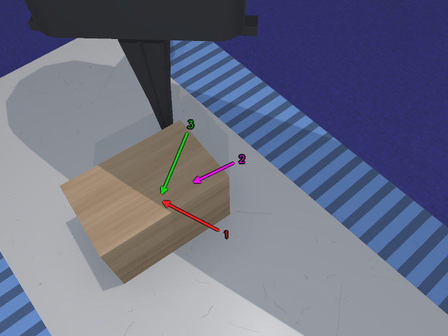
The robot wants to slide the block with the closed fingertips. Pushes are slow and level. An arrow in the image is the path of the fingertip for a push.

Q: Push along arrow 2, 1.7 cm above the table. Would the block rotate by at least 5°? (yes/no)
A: no
